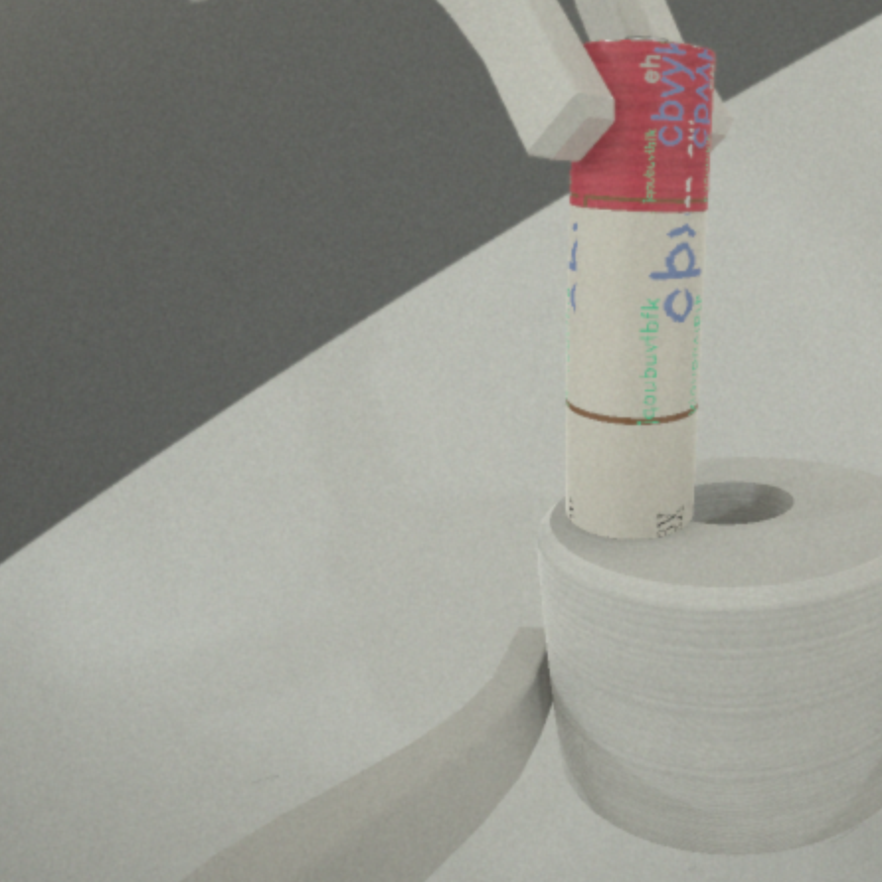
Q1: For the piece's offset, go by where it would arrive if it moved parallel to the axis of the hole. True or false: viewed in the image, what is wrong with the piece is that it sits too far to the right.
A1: False

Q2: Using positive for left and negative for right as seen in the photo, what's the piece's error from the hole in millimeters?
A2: +14.9 mm

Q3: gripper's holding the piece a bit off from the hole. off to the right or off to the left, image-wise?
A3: to the left

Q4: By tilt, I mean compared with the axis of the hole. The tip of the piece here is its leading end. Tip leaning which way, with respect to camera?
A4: Away from the camera.

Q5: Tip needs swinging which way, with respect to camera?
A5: Toward the camera.

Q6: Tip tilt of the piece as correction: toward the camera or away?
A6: As correction, the tip should be tilted 5° toward the camera.

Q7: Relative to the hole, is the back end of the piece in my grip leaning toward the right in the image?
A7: Yes

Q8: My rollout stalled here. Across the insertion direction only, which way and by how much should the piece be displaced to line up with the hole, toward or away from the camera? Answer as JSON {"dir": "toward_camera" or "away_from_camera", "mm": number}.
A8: {"dir": "away_from_camera", "mm": 6.5}
